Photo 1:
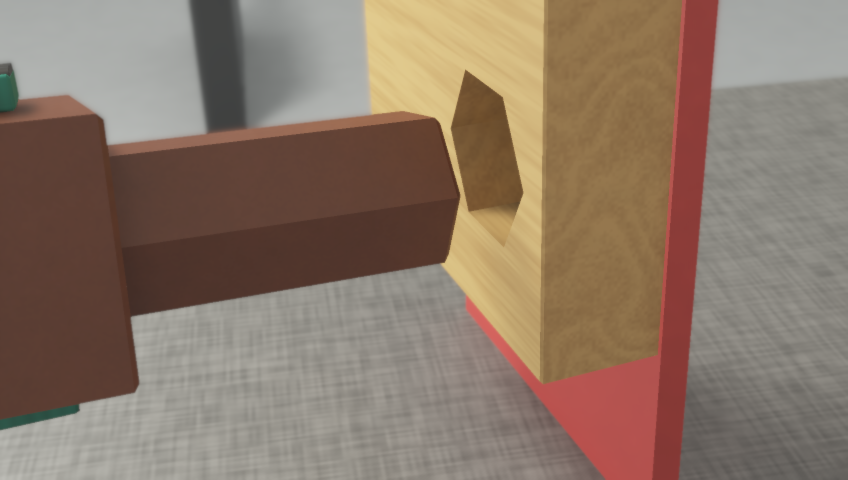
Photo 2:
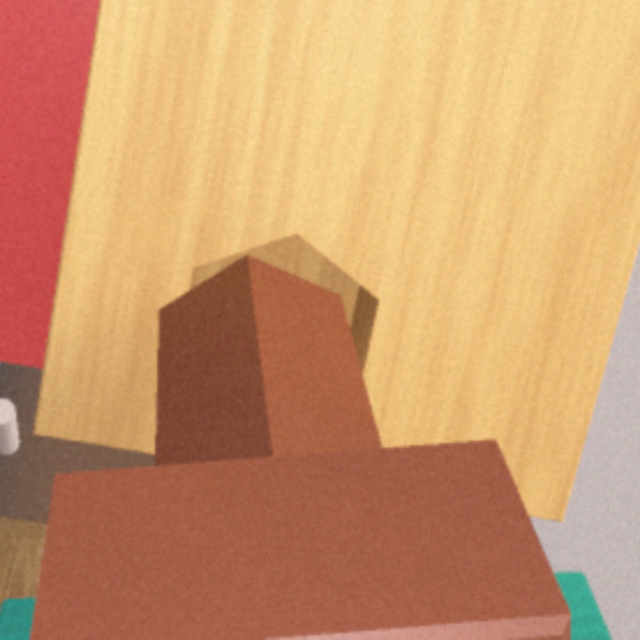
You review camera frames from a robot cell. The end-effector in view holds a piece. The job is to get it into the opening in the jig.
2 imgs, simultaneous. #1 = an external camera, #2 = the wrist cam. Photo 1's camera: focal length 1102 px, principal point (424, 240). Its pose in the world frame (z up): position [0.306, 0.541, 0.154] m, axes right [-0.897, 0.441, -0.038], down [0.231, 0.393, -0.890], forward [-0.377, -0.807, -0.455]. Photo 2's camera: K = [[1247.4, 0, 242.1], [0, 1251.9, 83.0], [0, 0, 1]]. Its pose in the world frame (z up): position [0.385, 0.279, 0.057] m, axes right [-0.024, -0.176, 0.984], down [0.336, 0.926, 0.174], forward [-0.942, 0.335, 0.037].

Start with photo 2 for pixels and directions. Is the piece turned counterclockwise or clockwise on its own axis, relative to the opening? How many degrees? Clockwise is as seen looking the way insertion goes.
14 degrees counterclockwise
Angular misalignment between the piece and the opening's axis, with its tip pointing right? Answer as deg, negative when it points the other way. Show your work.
Tip at (252, 345)
50 mm back along its center line: (280, 578)
If it were straight, that would be at (252, 556)
The difference has a component of 26.9 px right
At about 9.38 px/mm, that's 26.9 / 9.38 = 2.9 mm
Its rear end leans asin(2.9 / 50) = 3° that way, so its tip points left
Answer: -3
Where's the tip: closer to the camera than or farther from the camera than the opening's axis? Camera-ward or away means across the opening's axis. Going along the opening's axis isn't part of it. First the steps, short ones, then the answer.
Photo 2: tip at (252, 345), opening at (276, 333)
Photo 1: tip at (429, 184), opening at (484, 158)
Let g be the gap along the axis, d the offset away from photo 2's camera, and s the offset to the right in photo 2
s ≈ -3.6 mm
In photo 2 it looks 1.5 mm out along the axis: 0.43 g + 0.9 d + 0.02 s = 1.5
In photo 1 it looks 10.7 mm out along the axis: 0.93 g - 0.35 d - 0.08 s = 10.7
Solving: g = 10.0 mm, d = -3.1 mm
Answer: Closer
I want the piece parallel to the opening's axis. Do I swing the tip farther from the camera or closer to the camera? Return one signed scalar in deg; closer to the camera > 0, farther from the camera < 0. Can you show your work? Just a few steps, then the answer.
If it were straight, the piece would be seen about 26° from end-on
It's seen about 29° from end-on
Its rear end leans 29 - 26 = 3° farther from the camera, so its tip points closer to the camera
Answer: -3
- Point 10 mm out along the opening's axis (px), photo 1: (433, 167)
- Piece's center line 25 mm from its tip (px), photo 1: (297, 203)
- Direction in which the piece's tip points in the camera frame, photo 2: [-0.05, -0.30, 0.95]
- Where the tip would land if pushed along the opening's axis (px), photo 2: (252, 315)
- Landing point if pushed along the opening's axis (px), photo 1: (480, 174)
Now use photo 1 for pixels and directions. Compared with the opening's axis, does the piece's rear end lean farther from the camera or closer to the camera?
Closer
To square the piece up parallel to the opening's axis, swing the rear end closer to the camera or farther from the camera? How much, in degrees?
4 degrees farther
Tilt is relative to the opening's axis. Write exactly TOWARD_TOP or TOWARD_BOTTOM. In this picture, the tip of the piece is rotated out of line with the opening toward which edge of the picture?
TOWARD_BOTTOM
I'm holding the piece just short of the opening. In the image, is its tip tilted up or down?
Down
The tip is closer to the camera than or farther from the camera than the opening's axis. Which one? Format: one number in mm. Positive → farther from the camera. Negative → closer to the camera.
3.8
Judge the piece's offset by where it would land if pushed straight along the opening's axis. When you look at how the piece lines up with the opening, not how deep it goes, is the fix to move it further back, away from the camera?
No
